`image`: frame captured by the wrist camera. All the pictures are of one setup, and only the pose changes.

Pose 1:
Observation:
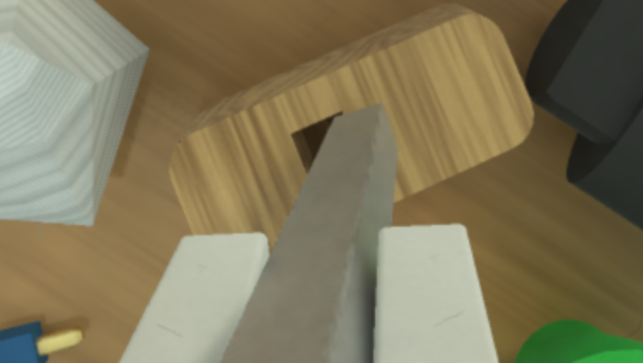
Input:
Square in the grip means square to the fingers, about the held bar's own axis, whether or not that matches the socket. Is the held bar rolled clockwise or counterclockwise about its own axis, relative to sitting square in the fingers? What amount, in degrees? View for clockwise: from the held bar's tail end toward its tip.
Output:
15° counterclockwise
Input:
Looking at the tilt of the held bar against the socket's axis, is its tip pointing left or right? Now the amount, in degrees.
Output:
6° right
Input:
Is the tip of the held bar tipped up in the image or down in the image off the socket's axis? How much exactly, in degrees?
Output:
0°
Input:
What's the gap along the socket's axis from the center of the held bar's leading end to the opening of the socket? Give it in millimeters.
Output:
Can't tell exactly from nearly end-on: probably 0 to 17 mm. A side view would help.

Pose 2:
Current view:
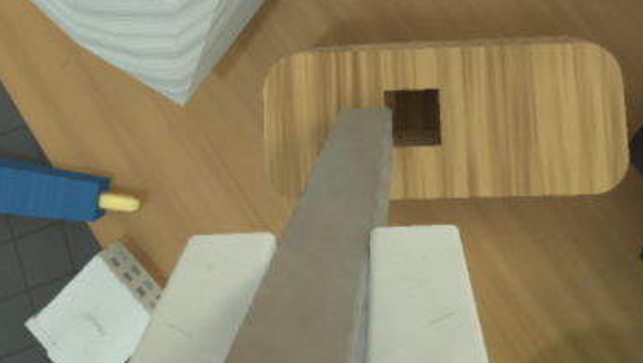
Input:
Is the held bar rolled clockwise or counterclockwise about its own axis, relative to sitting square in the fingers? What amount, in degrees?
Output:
0°
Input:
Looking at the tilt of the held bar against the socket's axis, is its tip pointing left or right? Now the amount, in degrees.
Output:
4° left
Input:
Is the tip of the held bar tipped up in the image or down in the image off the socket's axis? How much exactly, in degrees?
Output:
4° up
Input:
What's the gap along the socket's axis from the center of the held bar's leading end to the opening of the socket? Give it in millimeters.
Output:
Can't tell exactly from nearly end-on: probably 0 to 16 mm. A side view would help.
